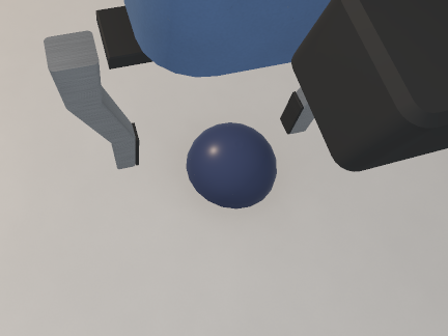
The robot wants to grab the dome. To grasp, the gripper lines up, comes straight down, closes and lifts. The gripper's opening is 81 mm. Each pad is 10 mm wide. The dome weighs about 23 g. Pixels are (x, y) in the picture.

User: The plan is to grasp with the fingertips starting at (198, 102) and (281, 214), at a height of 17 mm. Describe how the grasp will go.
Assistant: It slips out of the fingers as they lift.
